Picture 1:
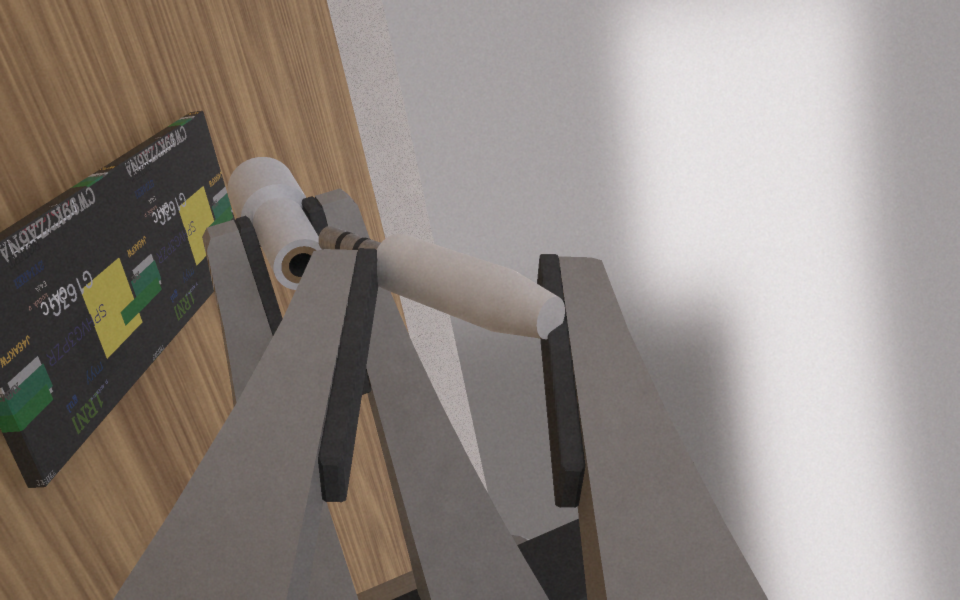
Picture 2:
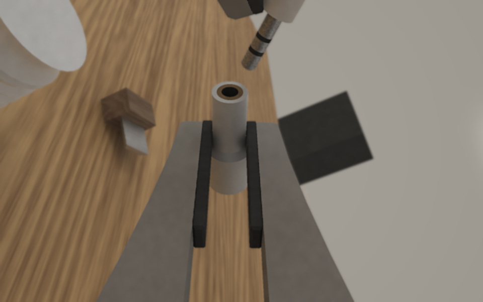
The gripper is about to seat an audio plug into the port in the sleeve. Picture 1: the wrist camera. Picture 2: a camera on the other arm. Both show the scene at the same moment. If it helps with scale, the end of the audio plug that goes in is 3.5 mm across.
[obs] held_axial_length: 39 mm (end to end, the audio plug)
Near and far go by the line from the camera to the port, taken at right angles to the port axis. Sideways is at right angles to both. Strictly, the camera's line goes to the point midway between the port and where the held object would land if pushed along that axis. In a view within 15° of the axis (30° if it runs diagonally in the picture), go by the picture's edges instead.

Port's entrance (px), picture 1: (302, 265)
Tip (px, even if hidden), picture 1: (326, 237)
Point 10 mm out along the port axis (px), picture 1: (320, 298)
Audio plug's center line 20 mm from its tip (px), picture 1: (427, 273)
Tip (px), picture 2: (247, 67)
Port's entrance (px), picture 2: (229, 92)
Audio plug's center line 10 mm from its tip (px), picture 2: (268, 29)
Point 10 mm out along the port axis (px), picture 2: (230, 52)
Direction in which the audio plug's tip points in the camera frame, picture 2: [-0.43, 0.69, 0.58]
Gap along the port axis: 3.4 mm
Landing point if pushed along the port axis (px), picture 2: (246, 79)
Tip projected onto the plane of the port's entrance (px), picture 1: (320, 227)
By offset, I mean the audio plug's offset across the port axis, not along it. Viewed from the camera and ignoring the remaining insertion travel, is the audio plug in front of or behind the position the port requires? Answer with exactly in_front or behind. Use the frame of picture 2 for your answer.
behind
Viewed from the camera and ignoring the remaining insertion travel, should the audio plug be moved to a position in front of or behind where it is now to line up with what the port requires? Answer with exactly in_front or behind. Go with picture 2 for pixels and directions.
in_front
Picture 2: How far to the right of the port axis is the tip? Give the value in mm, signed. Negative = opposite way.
3.6
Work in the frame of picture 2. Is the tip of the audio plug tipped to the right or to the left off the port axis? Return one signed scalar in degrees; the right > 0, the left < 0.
-24
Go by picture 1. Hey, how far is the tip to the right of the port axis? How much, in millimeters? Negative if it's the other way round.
4.7
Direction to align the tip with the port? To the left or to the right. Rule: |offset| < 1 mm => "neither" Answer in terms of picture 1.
Left
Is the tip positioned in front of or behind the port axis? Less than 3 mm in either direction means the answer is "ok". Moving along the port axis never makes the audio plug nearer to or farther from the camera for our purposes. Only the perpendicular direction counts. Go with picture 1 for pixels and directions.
In front
